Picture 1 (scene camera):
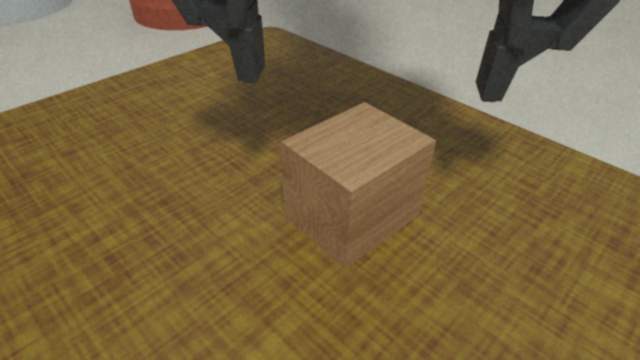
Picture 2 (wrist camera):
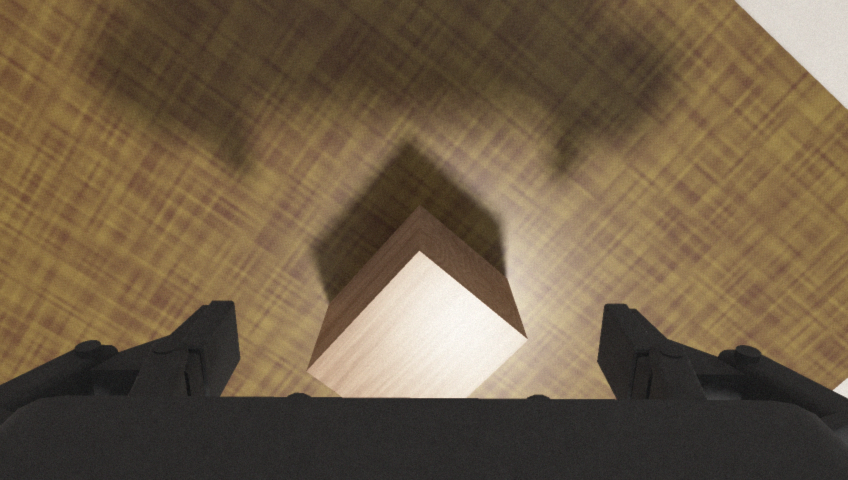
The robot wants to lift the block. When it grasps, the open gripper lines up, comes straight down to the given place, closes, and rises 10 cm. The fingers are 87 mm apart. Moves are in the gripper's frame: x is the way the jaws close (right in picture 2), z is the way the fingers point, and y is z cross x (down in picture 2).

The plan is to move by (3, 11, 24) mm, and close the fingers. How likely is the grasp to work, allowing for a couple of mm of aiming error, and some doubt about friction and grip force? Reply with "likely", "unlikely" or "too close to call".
likely
